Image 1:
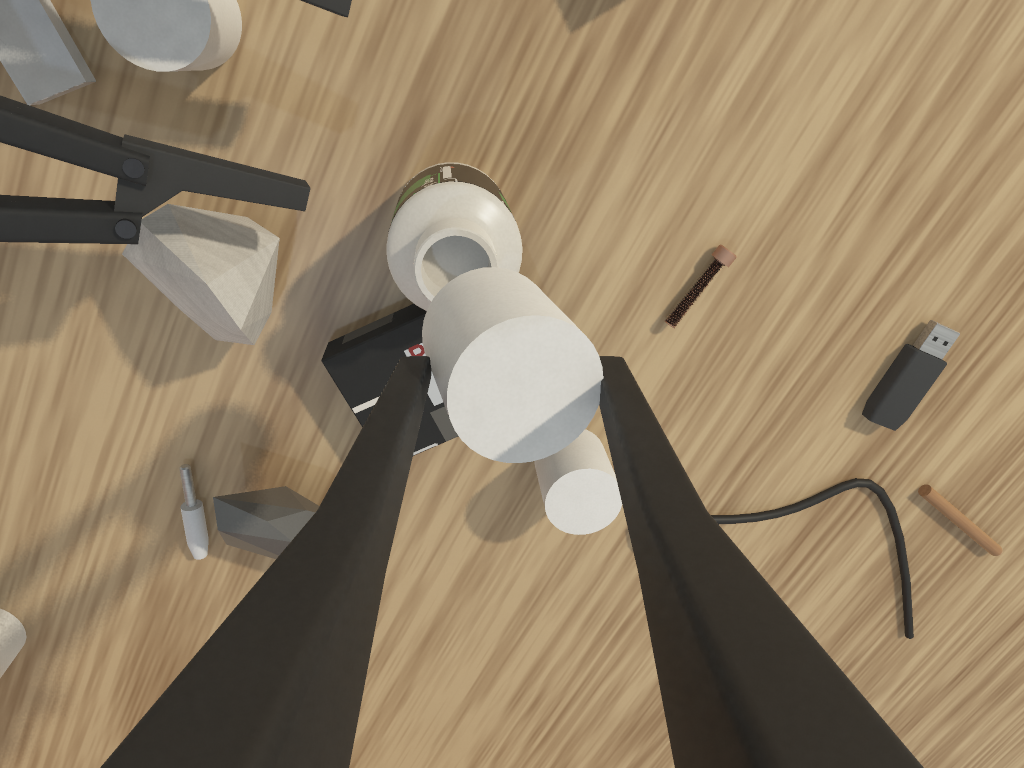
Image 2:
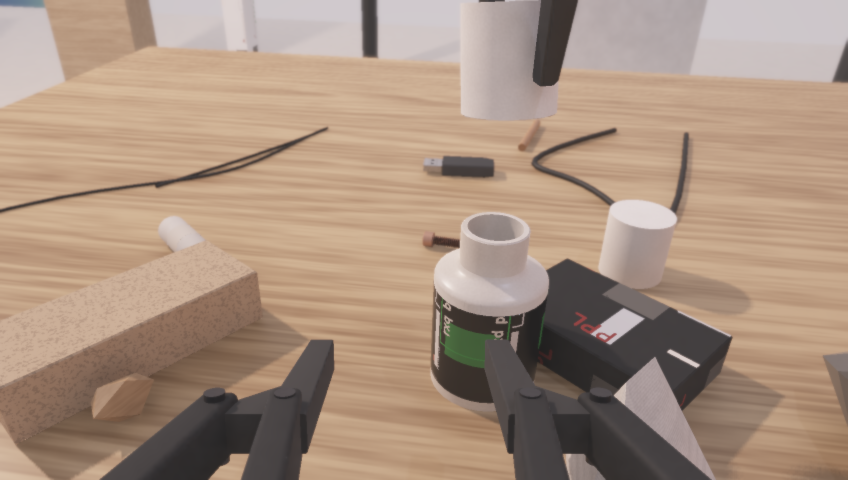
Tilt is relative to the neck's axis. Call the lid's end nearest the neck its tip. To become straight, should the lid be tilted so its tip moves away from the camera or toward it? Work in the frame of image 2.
It should be tilted so its tip moves away from the camera.
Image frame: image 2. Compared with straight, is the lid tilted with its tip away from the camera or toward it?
It's tilted with its tip toward the camera.
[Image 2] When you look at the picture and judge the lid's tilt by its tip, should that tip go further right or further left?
The tip should go further left.
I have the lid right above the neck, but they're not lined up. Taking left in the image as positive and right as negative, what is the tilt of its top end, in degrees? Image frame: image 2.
4°
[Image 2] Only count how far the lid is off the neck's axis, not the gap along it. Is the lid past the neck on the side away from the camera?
Yes
